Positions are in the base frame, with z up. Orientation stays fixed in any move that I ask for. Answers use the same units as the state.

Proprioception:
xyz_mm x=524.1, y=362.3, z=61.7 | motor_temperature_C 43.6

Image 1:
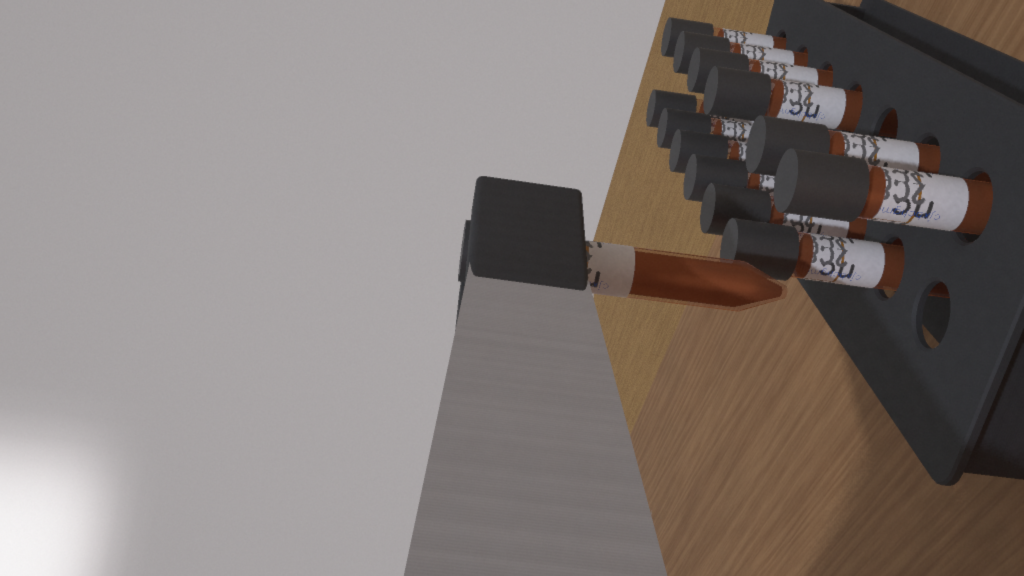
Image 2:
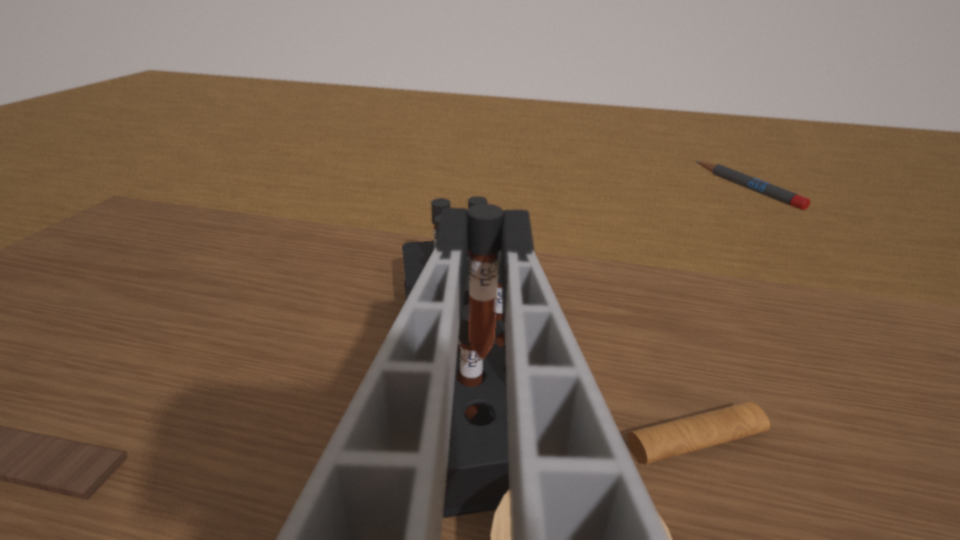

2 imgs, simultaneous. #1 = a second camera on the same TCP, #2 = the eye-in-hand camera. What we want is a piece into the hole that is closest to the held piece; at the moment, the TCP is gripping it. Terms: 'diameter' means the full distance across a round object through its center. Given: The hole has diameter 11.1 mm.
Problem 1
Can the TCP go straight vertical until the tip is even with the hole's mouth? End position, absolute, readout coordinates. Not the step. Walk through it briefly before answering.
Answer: Now at x=524.1, y=362.3, z=61.7
Move by x=0.0, y=0.0, z=-23.8
x: 524.1 + 0.0 = 524.1
y: 362.3 + 0.0 = 362.3
z: 61.7 - 23.8 = 37.9
Answer: x=524.1, y=362.3, z=37.9
